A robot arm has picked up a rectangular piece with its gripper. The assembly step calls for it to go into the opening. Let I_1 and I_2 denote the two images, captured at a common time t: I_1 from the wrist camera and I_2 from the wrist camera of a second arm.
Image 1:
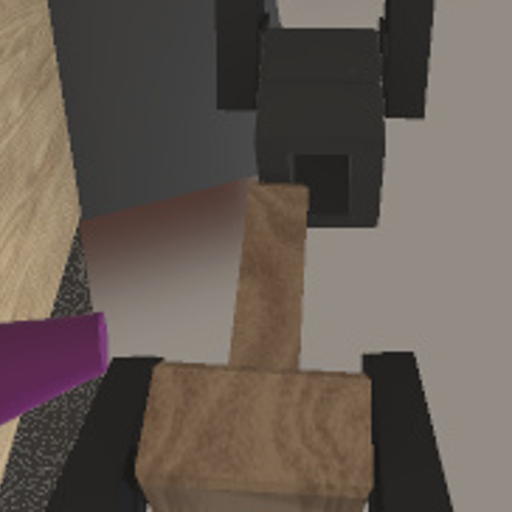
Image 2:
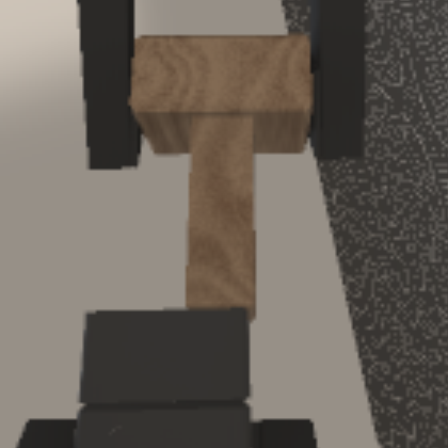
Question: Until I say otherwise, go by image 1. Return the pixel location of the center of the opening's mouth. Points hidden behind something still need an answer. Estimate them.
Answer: (320, 186)

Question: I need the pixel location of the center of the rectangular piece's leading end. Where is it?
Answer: (278, 208)

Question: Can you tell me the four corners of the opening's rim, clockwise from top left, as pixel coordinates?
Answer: (288, 153), (351, 154), (349, 214), (292, 214)

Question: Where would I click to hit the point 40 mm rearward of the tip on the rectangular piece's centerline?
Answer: (256, 477)

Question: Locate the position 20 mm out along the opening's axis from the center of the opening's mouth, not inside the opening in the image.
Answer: (318, 304)

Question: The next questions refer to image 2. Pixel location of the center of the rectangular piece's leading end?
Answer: (222, 319)

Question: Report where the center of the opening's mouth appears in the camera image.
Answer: (171, 320)

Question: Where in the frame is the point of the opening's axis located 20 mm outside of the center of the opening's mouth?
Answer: (174, 185)

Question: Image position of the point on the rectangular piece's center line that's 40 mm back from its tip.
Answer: (225, 83)

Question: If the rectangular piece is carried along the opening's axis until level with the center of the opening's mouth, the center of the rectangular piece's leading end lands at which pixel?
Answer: (222, 323)

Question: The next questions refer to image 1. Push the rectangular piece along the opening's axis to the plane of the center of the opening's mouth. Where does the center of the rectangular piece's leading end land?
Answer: (278, 206)

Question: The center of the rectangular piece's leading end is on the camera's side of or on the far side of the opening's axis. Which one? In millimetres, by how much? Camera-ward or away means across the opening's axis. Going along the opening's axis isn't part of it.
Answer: far side, 8.8 mm

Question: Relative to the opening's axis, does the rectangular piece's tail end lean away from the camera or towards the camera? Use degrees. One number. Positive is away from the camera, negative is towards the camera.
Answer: 0
